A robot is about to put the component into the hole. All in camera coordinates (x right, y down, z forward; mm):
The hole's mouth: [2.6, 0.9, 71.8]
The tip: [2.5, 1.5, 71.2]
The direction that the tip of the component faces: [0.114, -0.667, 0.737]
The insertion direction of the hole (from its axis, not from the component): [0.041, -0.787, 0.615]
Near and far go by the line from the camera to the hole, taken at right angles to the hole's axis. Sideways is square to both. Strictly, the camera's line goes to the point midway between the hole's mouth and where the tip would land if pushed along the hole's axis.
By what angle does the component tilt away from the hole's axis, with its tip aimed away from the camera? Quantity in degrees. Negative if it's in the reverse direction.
10

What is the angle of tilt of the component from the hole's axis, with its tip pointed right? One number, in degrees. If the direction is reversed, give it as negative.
4

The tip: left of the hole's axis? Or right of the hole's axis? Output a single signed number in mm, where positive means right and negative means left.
0.0
